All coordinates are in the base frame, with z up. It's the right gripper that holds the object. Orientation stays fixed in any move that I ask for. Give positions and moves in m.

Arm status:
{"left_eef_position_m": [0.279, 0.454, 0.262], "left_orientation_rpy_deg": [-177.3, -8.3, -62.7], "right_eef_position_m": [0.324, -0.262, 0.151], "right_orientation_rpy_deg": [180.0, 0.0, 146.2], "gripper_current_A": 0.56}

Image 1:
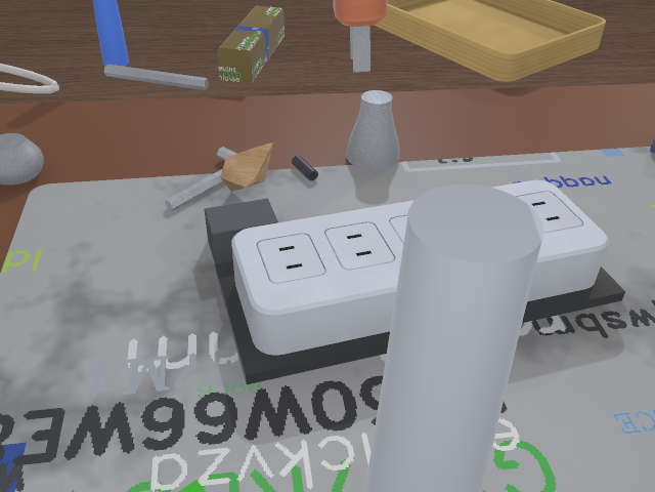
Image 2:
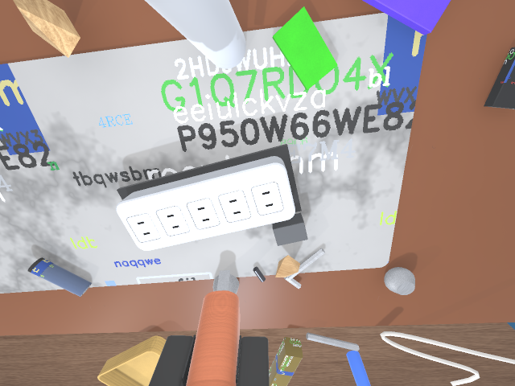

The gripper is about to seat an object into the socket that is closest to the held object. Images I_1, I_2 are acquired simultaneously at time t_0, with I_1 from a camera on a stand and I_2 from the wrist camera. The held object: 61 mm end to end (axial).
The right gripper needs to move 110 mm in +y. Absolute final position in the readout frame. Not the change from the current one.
[0.324, -0.152, 0.151]

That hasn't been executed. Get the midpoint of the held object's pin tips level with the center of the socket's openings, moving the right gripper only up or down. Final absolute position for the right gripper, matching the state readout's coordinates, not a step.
[0.324, -0.262, 0.071]
